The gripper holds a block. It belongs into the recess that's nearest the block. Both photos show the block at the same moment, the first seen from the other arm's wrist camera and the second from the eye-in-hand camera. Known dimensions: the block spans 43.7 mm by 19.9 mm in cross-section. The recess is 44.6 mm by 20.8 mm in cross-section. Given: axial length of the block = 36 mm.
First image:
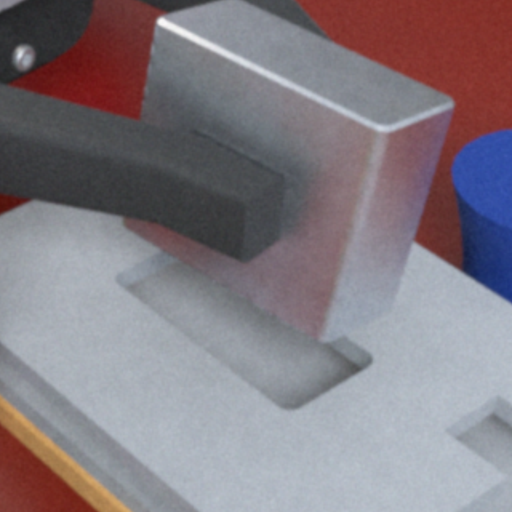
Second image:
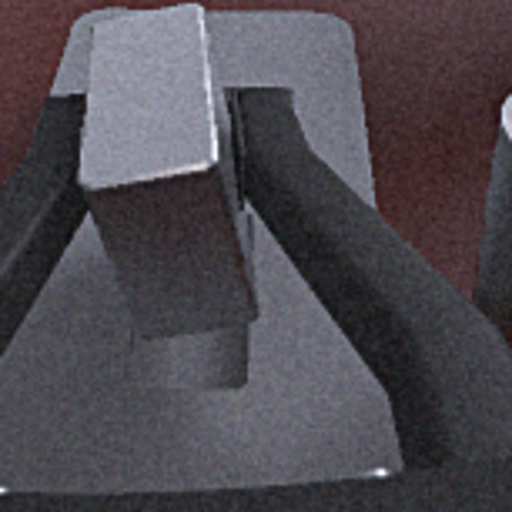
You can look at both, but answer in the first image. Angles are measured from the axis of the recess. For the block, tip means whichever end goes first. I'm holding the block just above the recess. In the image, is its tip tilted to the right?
No
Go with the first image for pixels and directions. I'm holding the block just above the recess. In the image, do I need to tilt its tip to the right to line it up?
Yes
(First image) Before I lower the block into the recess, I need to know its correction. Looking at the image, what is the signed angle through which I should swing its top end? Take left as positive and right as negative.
7°
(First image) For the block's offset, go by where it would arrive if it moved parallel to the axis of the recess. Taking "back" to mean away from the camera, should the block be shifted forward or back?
back
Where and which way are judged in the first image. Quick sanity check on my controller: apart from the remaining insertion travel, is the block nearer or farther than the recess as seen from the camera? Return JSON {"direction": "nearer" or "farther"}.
{"direction": "nearer"}
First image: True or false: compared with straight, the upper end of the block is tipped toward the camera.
False
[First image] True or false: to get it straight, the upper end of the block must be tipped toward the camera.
True
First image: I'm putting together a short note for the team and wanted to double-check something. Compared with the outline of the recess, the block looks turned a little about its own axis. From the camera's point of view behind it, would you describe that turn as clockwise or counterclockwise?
Counterclockwise
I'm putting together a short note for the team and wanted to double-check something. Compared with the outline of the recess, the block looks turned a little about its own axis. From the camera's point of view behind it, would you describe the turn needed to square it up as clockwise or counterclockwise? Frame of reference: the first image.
Clockwise
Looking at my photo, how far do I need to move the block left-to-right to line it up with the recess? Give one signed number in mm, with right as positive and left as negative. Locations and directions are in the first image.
-1.4 mm
